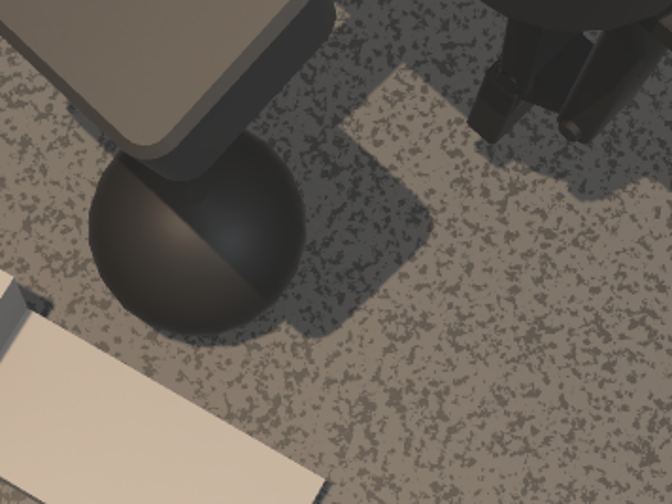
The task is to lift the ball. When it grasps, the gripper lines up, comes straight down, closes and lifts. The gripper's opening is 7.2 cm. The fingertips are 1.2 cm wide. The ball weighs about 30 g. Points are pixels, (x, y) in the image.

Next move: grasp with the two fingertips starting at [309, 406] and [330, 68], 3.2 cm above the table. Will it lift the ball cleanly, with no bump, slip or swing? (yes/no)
no
